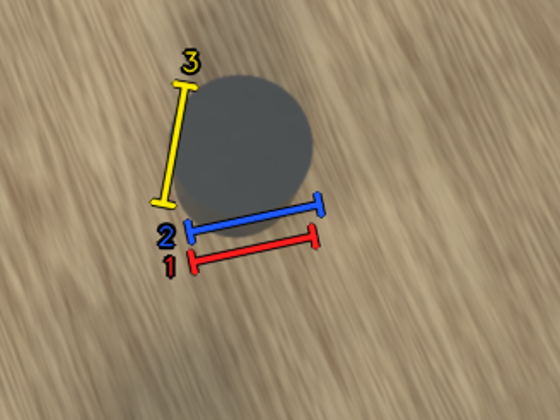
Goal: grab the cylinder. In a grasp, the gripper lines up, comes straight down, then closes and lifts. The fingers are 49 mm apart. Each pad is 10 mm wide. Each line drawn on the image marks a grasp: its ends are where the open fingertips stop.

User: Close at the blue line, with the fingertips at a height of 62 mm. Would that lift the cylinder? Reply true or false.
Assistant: false
